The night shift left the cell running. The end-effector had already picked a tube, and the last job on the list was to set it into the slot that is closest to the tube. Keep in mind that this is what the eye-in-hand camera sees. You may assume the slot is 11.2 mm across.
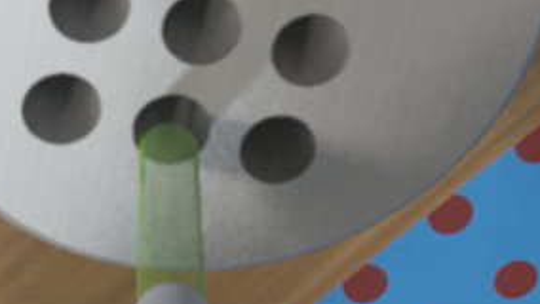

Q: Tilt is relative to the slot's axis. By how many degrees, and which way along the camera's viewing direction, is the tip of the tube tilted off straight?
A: 2° away from the camera
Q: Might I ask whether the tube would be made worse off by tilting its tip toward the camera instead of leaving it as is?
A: No
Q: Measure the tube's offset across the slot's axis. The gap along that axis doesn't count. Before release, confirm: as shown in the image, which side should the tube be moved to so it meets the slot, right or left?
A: Right
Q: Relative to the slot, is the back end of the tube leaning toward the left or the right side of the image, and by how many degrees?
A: Toward the left side, 6 degrees
